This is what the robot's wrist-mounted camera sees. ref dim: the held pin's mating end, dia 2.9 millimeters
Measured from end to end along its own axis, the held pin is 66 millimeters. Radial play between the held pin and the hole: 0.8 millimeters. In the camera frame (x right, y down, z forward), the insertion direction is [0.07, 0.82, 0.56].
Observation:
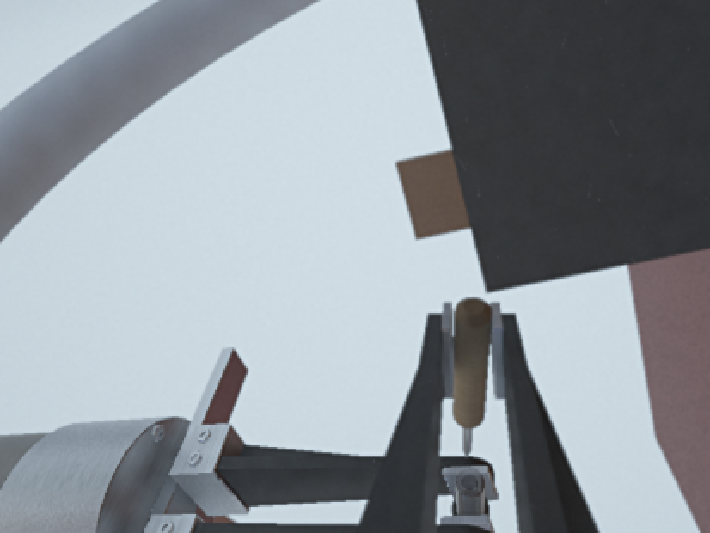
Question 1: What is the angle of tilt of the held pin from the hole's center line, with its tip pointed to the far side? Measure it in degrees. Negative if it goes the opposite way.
0

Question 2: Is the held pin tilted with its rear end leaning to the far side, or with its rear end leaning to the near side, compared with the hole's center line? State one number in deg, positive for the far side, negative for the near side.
0

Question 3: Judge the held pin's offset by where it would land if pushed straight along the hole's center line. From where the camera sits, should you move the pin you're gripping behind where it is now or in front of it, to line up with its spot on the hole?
In front

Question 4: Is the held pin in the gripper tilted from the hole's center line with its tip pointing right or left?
Left
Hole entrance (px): (469, 481)
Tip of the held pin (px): (466, 456)
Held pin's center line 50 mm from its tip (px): (471, 350)
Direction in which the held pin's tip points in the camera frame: [0.02, 0.82, 0.57]
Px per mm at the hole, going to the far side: 3.6
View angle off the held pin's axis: 28°
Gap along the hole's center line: 0.17 cm
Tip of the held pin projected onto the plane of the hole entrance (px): (466, 459)
